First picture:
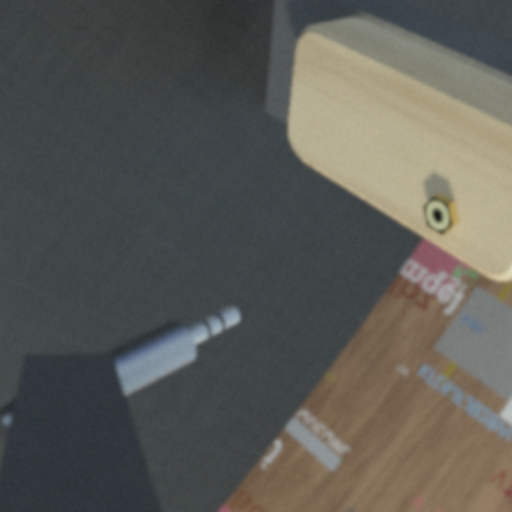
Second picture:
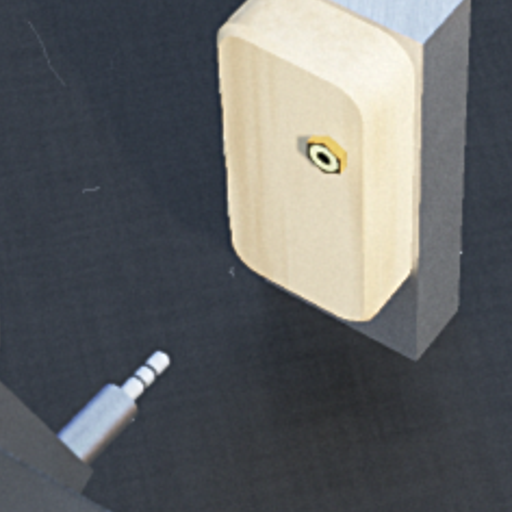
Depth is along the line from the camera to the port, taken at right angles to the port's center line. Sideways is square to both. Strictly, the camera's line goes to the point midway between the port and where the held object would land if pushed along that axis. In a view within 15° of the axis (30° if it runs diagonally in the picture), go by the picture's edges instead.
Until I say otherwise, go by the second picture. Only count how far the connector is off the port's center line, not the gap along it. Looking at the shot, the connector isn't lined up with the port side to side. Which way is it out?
Right

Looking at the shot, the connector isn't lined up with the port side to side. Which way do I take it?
Left

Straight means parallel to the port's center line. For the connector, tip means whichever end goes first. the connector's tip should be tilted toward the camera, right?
yes

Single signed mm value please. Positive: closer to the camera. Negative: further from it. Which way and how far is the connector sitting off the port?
1.5

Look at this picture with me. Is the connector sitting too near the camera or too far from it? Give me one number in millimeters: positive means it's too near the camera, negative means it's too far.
+1.5 mm
